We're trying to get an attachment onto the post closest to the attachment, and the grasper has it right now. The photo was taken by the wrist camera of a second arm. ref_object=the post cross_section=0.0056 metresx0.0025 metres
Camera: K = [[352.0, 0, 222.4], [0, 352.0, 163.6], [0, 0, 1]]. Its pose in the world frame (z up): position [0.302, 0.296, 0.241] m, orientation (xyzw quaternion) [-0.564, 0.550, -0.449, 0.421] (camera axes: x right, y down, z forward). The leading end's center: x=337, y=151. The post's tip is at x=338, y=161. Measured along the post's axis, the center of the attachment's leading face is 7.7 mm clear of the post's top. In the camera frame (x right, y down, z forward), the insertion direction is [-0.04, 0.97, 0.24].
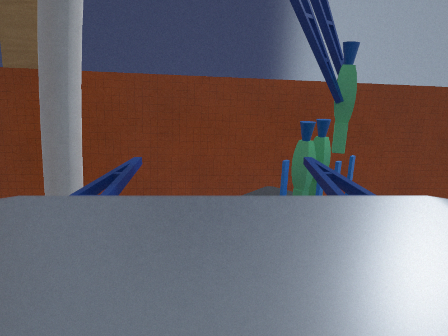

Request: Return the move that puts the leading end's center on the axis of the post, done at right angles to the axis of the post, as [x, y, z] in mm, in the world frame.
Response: [2.8, -2.5, 0.0]

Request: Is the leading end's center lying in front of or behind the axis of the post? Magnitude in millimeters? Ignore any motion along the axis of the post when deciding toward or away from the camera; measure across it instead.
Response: Hard to tell from this view: somewhere between 9 mm in front and 6 mm behind. A closer look or another angle would help.

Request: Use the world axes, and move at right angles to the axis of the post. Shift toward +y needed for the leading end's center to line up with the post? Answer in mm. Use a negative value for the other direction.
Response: -3

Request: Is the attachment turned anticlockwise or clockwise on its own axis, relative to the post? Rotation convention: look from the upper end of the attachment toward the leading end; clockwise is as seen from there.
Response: anticlockwise

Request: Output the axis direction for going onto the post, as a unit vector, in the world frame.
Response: [0.00, 0.00, -1.00]

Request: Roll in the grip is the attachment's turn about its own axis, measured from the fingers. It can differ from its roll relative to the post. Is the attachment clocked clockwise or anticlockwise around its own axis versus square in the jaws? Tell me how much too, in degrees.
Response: Unclear from this view: probably between 21 degrees anticlockwise and 49 degrees anticlockwise. A closer look or another angle would help.

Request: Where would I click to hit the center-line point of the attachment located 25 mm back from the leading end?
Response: x=342, y=116

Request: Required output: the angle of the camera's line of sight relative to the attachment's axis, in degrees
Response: 79 degrees

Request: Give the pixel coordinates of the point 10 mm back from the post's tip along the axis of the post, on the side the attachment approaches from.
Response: x=340, y=148

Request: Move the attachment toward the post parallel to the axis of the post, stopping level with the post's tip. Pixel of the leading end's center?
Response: x=336, y=162

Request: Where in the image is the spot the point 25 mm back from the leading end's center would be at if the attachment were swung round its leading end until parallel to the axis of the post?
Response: x=342, y=116

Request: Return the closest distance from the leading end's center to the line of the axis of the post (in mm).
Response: 4 mm
